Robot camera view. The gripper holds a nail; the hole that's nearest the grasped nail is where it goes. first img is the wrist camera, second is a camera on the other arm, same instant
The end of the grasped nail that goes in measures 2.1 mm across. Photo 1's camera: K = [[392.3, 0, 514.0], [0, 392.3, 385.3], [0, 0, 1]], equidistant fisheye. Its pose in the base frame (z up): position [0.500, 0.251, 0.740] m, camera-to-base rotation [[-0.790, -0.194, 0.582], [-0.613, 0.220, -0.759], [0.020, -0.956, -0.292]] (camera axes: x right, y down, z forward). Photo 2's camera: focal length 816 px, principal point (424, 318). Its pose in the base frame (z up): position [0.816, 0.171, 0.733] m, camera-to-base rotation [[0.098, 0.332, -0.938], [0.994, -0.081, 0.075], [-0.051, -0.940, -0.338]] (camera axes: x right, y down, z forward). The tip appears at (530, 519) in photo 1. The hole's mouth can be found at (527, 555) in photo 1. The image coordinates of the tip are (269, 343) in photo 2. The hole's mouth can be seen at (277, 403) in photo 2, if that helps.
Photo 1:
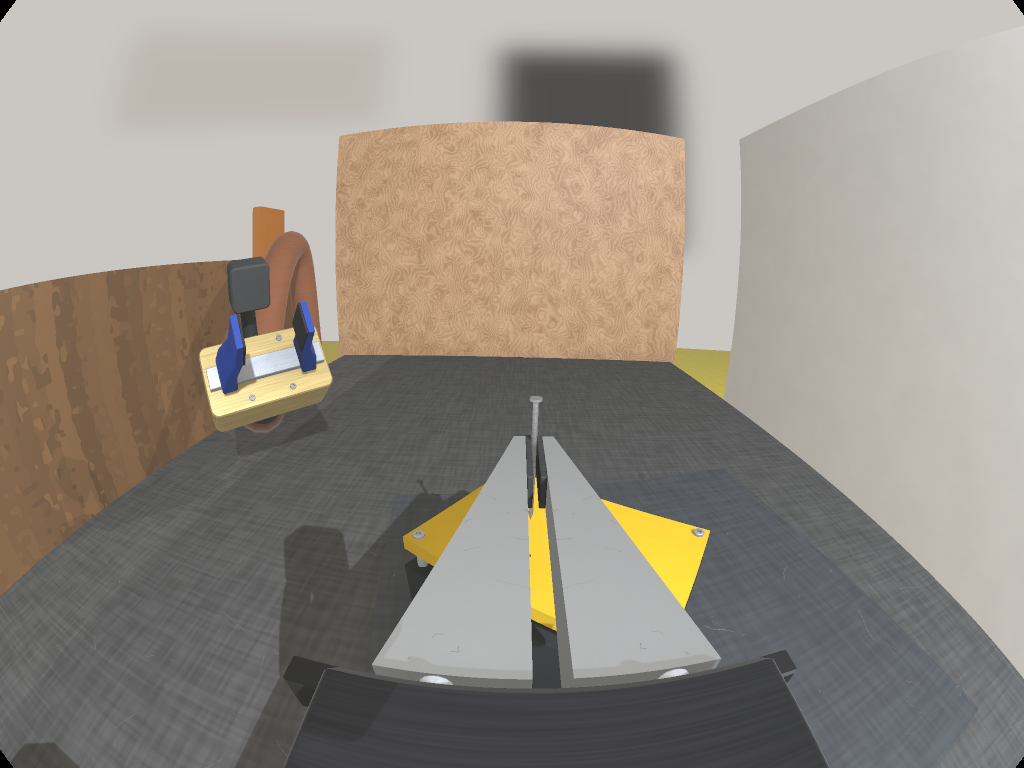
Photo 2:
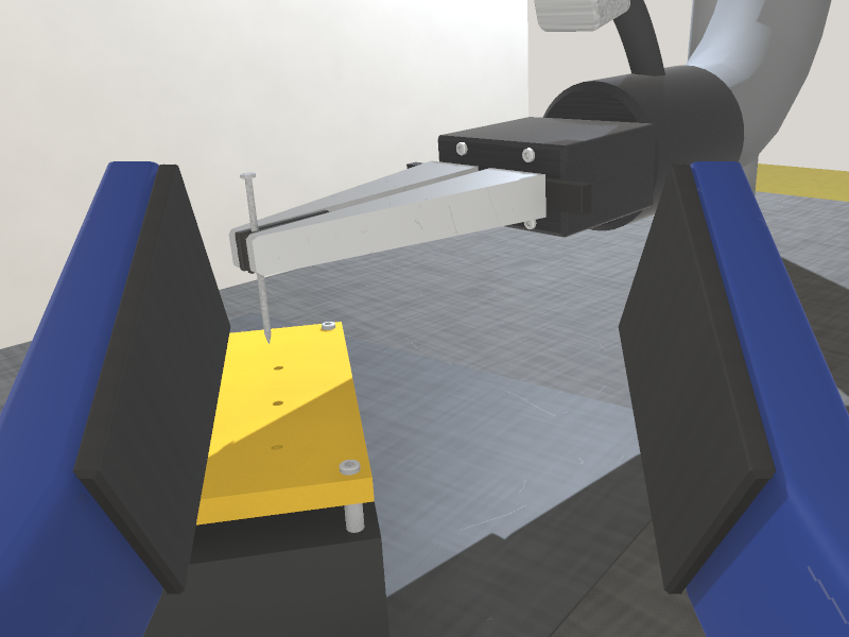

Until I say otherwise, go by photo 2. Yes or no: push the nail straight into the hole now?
Yes. It's lined up and straight, so push it straight in.
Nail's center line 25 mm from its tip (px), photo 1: (533, 467)
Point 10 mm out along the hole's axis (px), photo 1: (528, 538)
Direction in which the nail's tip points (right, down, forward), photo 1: [-0.02, 0.96, 0.29]
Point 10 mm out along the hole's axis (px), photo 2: (274, 374)
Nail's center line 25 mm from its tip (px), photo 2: (259, 267)
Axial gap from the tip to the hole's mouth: 20.4 mm
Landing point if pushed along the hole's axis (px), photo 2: (276, 402)
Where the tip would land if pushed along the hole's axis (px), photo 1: (528, 555)
